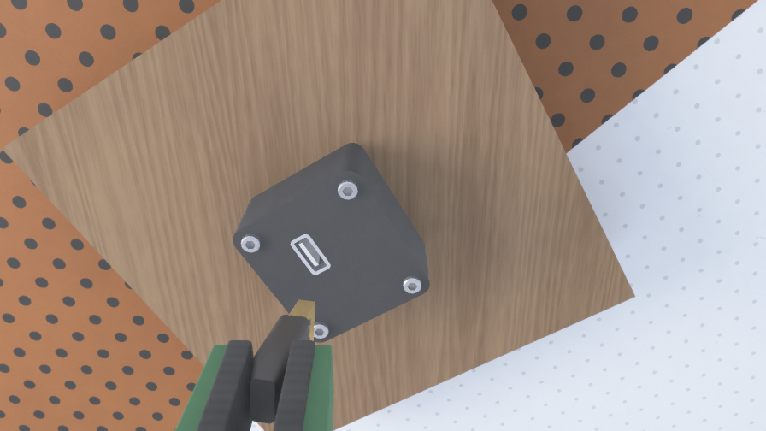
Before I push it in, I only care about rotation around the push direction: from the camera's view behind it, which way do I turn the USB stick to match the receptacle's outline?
Counterclockwise
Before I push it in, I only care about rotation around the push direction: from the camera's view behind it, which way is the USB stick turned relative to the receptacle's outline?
Clockwise
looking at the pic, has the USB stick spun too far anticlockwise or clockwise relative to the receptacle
clockwise
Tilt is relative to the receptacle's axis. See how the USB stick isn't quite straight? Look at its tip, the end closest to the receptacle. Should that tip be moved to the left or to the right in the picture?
Left
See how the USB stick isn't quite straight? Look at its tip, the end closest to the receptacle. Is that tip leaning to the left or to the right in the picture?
Right
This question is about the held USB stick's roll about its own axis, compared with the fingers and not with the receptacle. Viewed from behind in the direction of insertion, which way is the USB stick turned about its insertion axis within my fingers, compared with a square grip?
Clockwise
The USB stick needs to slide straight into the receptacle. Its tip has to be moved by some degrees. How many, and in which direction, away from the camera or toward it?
9 degrees, toward the camera.
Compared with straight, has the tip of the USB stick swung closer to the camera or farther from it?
farther
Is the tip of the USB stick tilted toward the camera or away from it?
away
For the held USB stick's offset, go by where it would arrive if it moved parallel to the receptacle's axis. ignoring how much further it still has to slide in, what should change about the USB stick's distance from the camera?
make it farther
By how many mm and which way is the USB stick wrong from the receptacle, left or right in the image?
2.5 mm right
